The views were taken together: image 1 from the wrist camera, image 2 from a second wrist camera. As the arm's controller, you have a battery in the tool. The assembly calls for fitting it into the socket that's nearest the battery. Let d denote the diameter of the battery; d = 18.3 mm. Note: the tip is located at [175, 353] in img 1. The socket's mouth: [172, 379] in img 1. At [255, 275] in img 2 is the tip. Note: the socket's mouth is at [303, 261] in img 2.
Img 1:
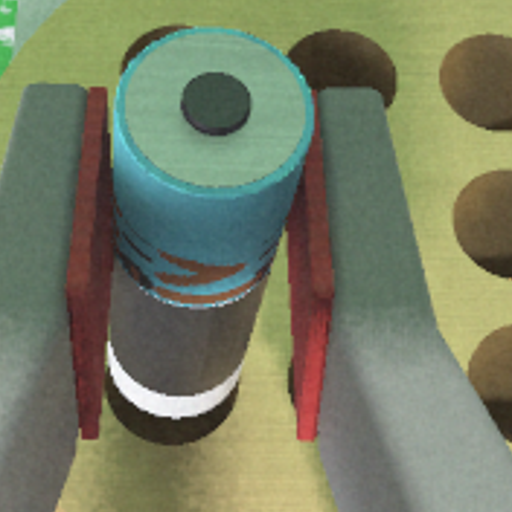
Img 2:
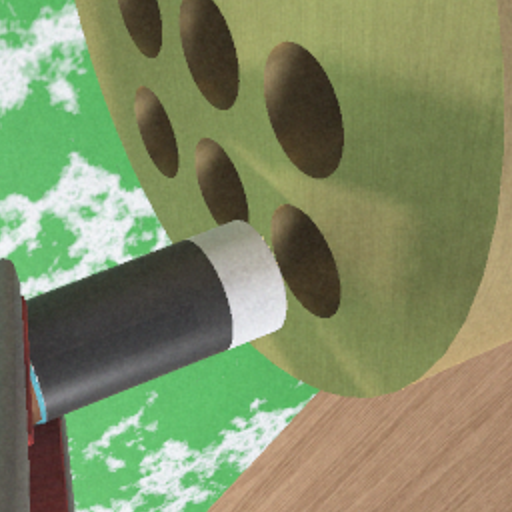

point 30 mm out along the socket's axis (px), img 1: [173, 297]
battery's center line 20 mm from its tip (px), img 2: [138, 320]
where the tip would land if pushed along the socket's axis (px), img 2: [299, 256]
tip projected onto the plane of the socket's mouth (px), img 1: [175, 372]
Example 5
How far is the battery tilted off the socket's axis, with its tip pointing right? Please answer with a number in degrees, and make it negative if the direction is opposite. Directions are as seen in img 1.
-3
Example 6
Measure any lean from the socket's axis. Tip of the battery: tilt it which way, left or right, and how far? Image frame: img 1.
3° to the right
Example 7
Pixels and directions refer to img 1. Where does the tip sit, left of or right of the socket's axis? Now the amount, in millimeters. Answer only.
0.4 mm right
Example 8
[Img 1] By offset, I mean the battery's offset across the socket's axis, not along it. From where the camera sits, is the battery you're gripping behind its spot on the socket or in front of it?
Behind
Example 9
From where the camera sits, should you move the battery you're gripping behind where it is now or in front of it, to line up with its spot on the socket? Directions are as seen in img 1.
In front
